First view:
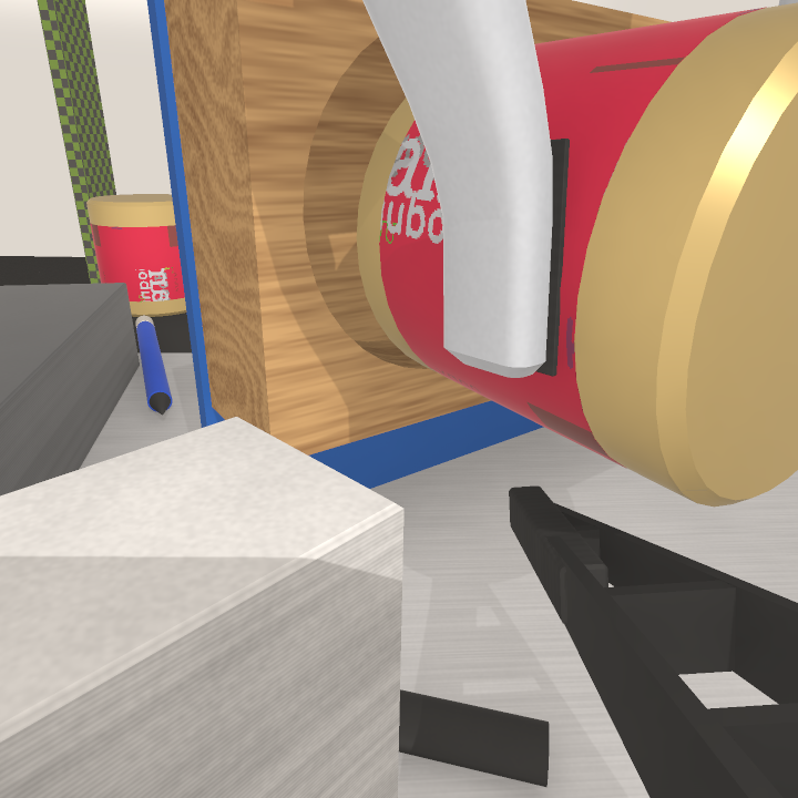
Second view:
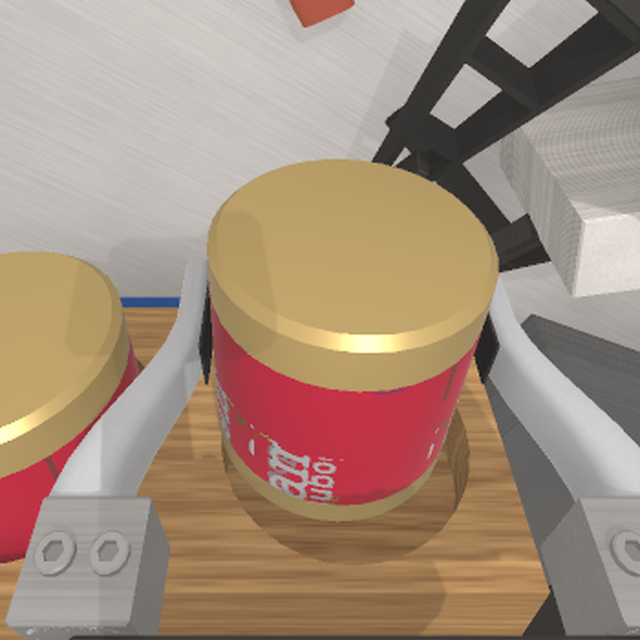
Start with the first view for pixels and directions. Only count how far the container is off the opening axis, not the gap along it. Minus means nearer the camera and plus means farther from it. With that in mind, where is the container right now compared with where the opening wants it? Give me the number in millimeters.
+4.3 mm

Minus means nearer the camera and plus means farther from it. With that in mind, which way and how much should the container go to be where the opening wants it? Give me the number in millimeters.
-4.3 mm

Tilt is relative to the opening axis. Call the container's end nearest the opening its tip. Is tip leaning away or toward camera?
away

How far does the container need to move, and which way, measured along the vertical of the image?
2.5 mm toward the top

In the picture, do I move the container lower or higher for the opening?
Move it higher in the picture.

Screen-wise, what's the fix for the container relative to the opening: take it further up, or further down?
Take it further up on the screen.
